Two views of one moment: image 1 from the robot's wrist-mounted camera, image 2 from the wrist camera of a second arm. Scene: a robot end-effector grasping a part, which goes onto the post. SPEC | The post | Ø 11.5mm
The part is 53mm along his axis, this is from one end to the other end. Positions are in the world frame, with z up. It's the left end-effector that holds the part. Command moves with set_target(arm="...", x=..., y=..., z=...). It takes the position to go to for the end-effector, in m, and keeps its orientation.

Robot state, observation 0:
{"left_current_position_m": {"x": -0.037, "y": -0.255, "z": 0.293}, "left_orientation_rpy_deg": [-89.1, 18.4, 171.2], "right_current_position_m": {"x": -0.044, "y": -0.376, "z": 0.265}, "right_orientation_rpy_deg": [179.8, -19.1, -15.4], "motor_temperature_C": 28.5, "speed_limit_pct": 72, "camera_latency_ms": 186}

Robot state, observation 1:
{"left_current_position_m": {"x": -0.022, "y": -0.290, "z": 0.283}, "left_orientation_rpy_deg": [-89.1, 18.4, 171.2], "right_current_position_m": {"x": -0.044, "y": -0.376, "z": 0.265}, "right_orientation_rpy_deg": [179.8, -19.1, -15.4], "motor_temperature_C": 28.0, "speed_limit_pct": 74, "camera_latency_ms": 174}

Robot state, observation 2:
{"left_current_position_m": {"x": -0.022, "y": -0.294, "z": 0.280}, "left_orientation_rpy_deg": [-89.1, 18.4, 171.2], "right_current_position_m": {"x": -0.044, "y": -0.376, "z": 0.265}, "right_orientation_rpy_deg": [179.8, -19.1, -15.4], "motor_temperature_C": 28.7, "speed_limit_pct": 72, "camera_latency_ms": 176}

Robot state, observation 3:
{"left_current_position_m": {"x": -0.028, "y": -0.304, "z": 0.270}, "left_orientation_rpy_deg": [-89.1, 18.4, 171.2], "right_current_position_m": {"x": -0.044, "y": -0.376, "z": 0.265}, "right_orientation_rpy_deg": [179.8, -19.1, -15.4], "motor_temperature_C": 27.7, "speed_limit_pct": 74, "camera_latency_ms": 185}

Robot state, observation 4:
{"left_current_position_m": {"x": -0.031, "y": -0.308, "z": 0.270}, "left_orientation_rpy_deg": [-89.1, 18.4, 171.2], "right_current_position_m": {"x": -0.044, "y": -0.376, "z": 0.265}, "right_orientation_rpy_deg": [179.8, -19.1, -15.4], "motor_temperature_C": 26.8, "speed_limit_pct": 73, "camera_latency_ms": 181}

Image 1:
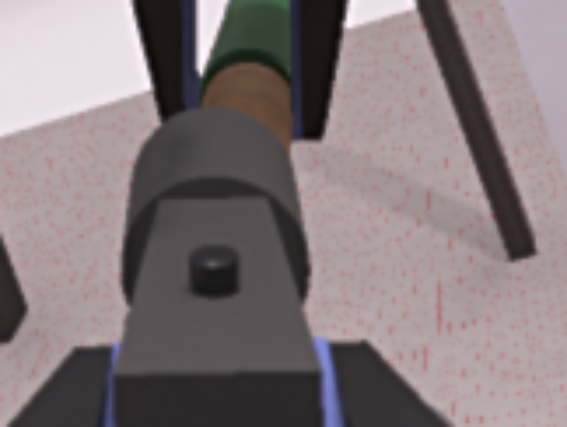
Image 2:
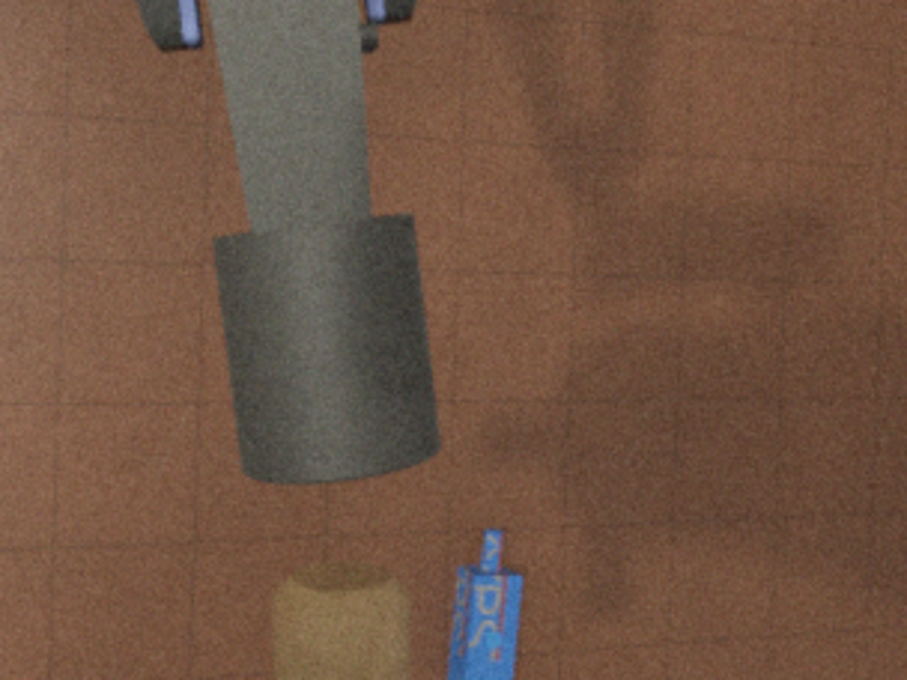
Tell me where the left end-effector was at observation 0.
{"x": -0.037, "y": -0.255, "z": 0.293}
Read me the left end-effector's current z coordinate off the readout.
0.270 m
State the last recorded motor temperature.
26.8 C
